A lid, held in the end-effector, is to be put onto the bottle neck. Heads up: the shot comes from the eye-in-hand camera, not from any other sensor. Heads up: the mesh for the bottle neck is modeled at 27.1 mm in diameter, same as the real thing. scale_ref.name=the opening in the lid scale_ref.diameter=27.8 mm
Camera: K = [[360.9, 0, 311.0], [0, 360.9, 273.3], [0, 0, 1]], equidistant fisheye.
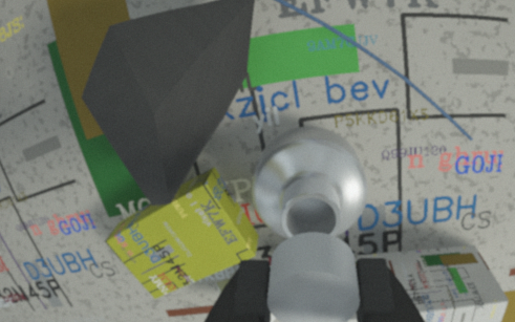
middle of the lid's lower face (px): [313, 263]
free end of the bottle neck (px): [311, 220]
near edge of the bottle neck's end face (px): [309, 194]
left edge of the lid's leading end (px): [271, 265]
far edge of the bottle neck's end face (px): [312, 245]
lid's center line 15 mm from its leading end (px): [313, 295]
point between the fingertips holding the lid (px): [313, 272]
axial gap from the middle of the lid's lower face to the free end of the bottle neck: 31.8 mm
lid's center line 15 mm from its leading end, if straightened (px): [314, 291]
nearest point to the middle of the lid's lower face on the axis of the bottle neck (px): [313, 264]
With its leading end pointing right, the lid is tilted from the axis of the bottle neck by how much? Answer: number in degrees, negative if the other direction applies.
1.4
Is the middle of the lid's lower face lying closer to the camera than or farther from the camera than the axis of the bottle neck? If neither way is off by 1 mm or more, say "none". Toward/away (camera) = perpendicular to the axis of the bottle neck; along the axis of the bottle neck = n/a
none
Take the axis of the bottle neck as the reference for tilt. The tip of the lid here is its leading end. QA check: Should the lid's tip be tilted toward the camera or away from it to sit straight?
The tip should be tilted 7.5° away from the camera.
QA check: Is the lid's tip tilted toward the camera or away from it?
The tip is tilted 7.5° toward the camera.
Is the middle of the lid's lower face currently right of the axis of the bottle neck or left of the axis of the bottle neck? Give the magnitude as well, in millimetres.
0.0 mm
